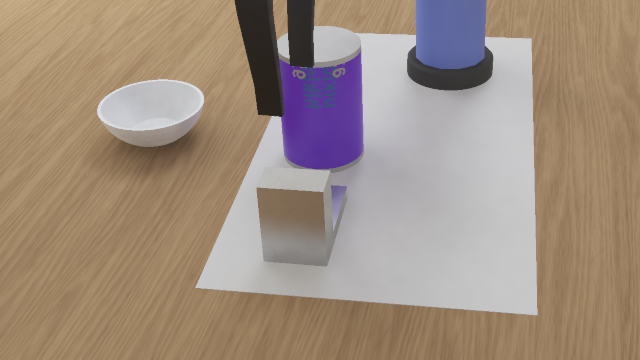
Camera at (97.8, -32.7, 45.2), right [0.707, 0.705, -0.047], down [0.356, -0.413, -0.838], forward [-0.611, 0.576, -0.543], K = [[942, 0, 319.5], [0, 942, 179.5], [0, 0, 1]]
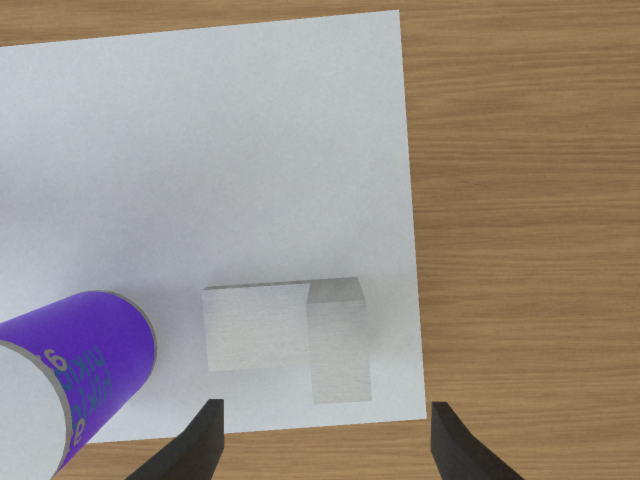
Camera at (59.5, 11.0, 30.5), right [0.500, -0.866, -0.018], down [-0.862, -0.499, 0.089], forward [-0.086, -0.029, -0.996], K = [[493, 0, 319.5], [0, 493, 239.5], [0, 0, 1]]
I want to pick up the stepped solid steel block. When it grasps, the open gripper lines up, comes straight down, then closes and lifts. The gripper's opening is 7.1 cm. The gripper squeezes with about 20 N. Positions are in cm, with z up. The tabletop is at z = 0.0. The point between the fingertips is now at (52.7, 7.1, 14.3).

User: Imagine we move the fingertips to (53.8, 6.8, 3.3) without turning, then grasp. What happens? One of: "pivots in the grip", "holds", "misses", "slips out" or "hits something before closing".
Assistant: holds

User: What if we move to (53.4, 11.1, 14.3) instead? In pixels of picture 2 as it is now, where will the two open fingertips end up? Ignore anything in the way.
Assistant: (131, 348) and (340, 351)

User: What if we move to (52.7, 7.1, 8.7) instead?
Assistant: (250, 367) and (406, 369)

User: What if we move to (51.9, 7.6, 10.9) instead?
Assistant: (221, 396) and (393, 398)

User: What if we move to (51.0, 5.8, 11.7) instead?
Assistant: (245, 444) and (423, 447)

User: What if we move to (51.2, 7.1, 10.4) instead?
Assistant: (226, 410) and (393, 412)

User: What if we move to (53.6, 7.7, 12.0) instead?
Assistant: (232, 371) and (416, 373)
